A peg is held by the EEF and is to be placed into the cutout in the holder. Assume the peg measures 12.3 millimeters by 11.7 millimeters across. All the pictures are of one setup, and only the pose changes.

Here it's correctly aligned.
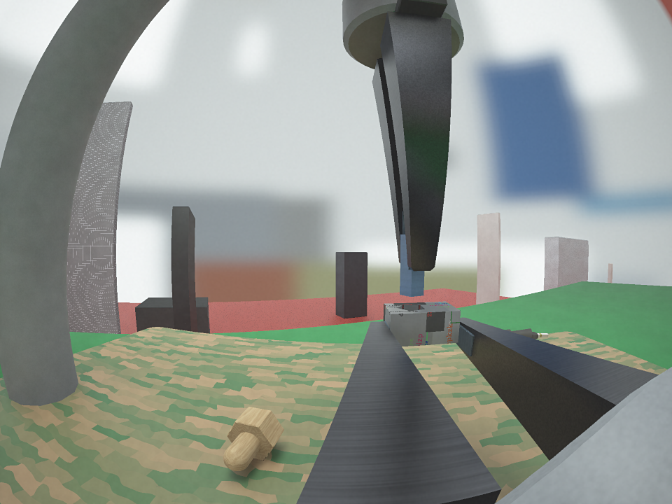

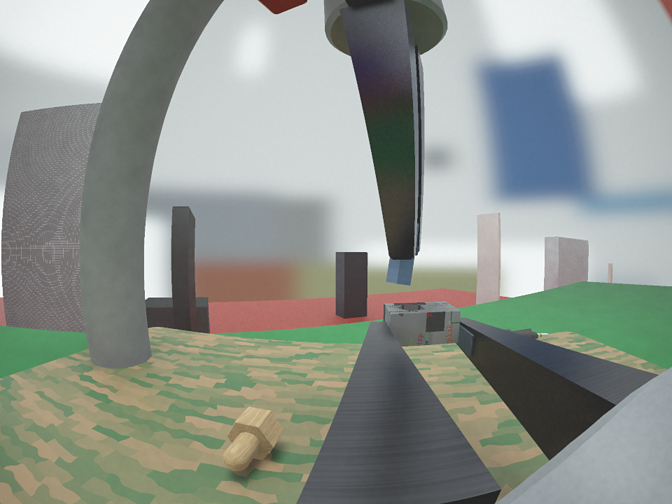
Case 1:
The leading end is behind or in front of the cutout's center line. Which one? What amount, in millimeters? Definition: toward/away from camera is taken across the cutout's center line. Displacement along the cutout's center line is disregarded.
4.3 mm in front
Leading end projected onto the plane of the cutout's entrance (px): (397, 309)

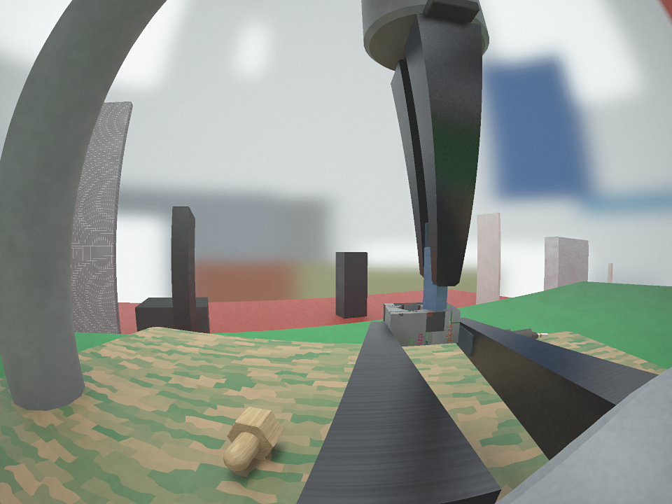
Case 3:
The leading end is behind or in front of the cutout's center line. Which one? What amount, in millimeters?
1.3 mm in front
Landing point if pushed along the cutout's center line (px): (434, 308)

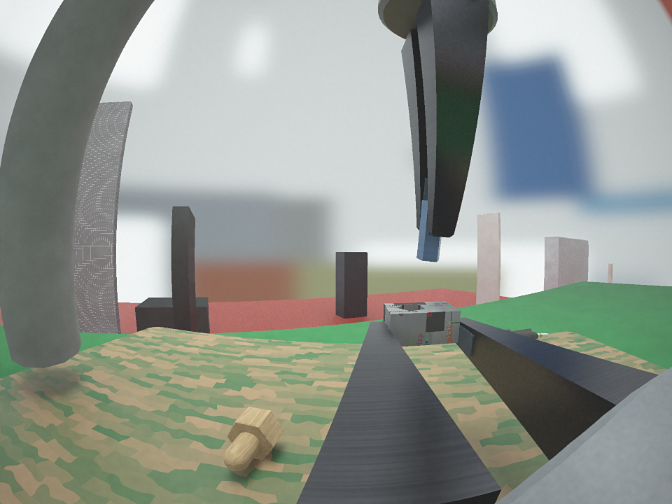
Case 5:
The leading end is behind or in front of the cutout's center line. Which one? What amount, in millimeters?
6.5 mm behind
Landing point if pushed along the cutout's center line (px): (426, 305)

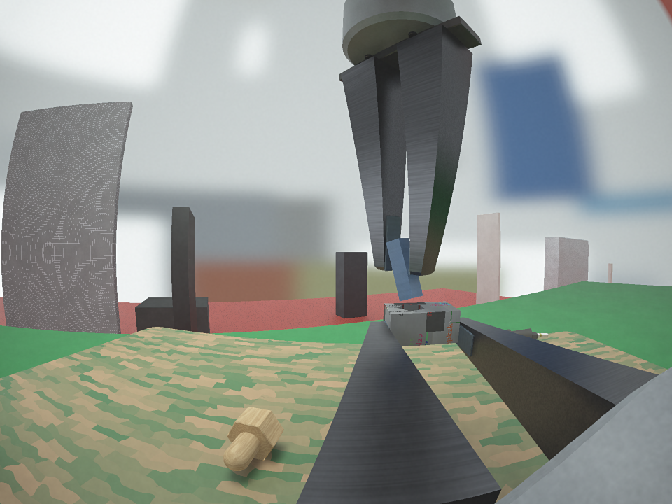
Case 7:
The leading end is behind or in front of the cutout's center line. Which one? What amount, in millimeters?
1.8 mm in front
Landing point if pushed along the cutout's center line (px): (410, 308)

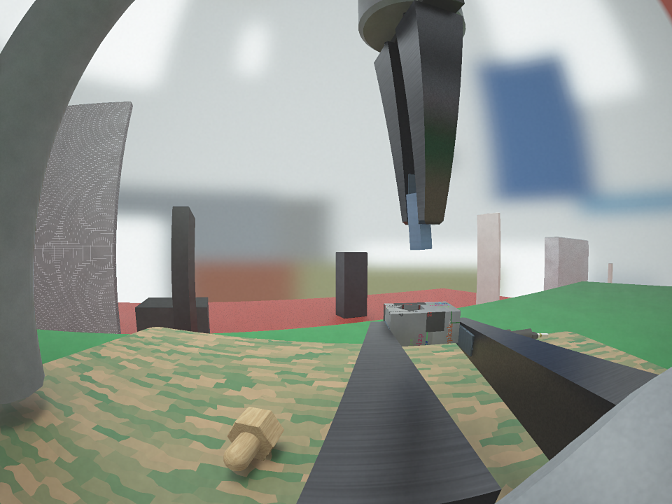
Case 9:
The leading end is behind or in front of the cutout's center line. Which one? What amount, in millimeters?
14.8 mm behind
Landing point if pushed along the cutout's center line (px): (419, 301)
